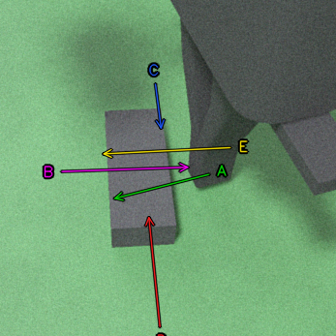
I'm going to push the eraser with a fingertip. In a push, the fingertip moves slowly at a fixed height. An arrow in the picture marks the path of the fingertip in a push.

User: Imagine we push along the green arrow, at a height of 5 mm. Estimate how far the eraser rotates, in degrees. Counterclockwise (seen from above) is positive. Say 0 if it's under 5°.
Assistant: -34
